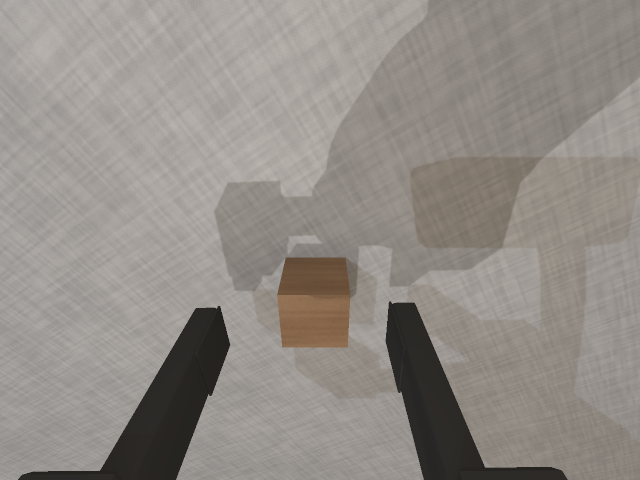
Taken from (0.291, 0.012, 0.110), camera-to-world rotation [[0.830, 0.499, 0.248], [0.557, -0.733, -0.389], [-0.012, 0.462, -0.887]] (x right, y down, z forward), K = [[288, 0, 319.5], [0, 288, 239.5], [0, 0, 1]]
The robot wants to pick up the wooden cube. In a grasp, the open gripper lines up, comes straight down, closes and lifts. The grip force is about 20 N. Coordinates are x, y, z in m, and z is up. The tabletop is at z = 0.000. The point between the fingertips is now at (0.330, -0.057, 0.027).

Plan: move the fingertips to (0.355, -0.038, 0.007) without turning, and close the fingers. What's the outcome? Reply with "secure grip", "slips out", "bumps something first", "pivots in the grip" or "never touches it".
bumps something first

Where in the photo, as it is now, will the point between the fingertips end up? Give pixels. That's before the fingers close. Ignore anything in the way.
(381, 288)

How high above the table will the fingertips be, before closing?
0.007 m

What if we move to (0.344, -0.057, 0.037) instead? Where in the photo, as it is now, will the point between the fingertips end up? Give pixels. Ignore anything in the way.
(338, 361)

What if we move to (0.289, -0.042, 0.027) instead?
(226, 240)
